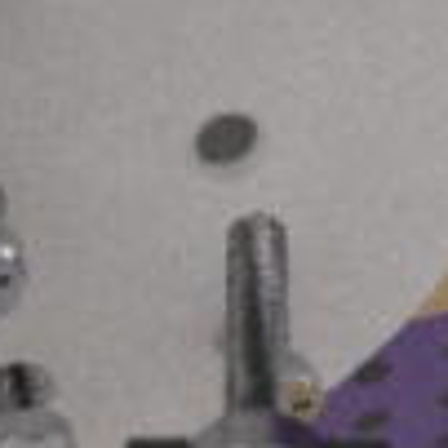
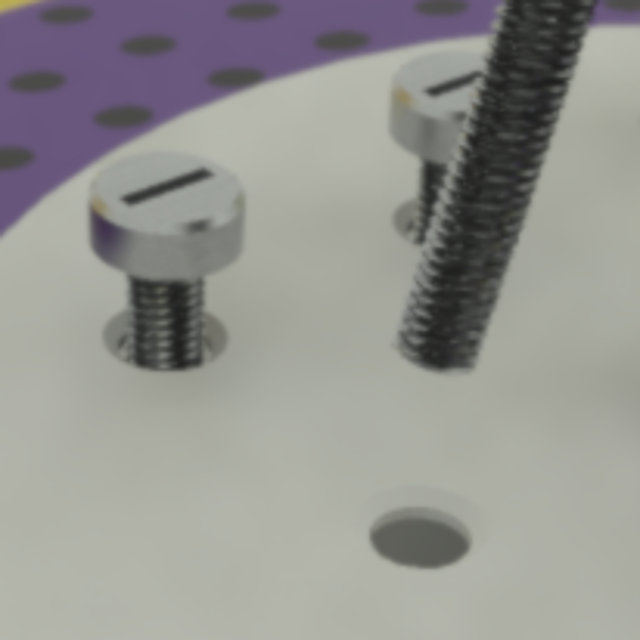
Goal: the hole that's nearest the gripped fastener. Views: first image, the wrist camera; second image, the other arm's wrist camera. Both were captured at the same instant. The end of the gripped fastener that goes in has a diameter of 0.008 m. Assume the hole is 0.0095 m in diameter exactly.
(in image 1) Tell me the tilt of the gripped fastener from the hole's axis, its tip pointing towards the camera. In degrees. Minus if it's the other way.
-5

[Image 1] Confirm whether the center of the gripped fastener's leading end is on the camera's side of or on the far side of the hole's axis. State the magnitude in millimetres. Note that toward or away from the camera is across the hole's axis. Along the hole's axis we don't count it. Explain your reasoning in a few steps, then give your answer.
Image 1: tip at (257,234), hole at (229,146)
Image 2: tip at (433,355), hole at (421,526)
Let g be the gap along the axis, d the offset away from image 1's camera, and s the offset to the right in image 1
s ≈ -1.0 mm
In image 1 it looks 12.0 mm out along the axis: 0.62 g + 0.78 d = 12.0
In image 2 it looks -0.4 mm across the axis (right is positive): -0.84 d - 0.54 s = -0.4
Solving: g = 17.9 mm, d = 1.1 mm
So: 1.1 mm to the far side

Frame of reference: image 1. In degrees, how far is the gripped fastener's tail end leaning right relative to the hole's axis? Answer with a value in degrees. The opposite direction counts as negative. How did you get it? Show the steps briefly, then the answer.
Tip at (257,234)
30 mm back along its center line: (257,403)
If it were straight, that would be at (324,398)
The difference has a component of 63.7 px left
At about 8.77 px/mm, that's 63.7 / 8.77 = 7.3 mm
Its tail end leans asin(7.3 / 30) = 14° that way, so its tip points right
So: -14

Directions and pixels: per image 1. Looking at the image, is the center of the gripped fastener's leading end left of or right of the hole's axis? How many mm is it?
1.0 mm left

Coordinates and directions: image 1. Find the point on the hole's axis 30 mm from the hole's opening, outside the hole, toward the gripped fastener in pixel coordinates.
(286,286)

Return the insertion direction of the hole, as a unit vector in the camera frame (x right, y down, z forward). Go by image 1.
[-0.26, -0.59, 0.77]

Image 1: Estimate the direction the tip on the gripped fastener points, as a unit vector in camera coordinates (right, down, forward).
[0.00, -0.60, 0.80]

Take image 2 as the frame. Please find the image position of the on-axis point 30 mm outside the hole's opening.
(448,246)

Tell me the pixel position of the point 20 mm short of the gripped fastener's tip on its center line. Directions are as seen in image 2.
(501,148)

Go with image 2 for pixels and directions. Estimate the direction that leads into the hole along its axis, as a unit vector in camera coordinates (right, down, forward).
[-0.08, 0.77, 0.63]

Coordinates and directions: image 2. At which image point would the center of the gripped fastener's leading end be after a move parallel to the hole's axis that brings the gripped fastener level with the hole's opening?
(418,516)

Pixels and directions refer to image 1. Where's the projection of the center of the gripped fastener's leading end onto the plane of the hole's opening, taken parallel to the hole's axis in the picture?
(225,154)
